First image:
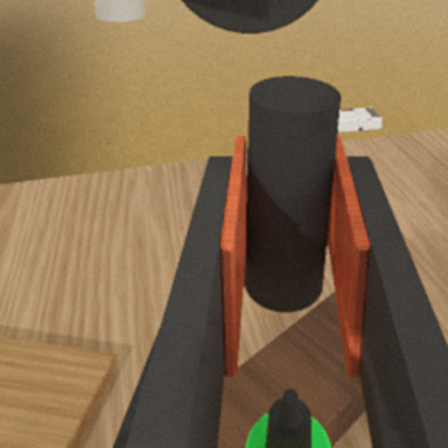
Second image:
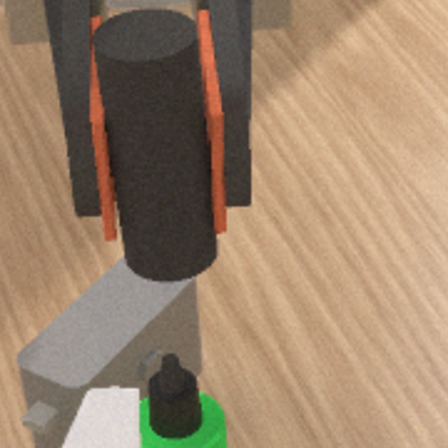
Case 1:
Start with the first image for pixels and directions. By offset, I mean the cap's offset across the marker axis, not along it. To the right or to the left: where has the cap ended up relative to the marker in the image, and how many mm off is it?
To the left, 2.0 mm
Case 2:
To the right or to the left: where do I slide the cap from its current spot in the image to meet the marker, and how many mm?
To the right, 2.0 mm
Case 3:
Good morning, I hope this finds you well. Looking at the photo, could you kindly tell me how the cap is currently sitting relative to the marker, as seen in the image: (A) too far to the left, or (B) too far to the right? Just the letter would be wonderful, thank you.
A
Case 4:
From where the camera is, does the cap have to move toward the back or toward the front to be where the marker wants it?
front
